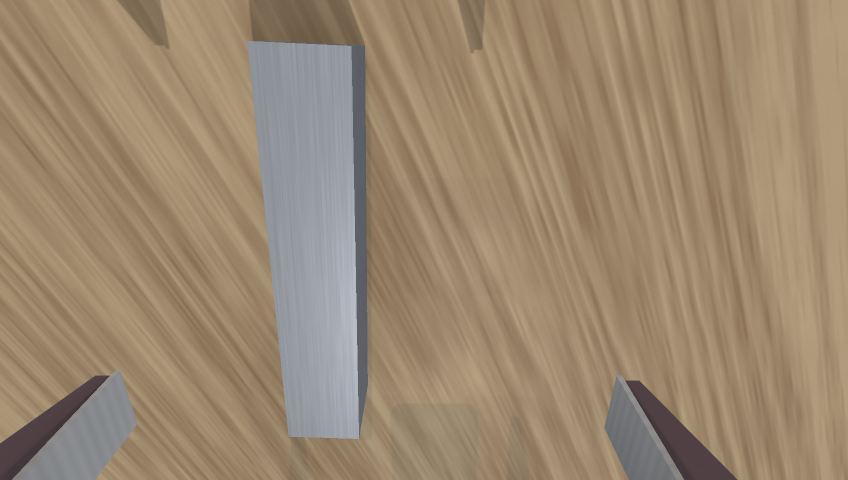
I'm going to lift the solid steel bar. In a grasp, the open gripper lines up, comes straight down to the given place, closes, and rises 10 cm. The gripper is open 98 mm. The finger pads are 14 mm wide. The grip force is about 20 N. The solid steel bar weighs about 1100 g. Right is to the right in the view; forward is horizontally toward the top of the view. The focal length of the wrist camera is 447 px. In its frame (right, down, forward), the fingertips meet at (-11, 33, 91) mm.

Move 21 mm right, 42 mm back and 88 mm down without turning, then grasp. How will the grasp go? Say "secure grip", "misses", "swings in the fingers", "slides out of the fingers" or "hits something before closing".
hits something before closing

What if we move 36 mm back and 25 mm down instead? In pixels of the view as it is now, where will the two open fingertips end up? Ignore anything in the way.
(215, 431) and (555, 434)

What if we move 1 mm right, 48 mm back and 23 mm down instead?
(224, 466) and (556, 469)
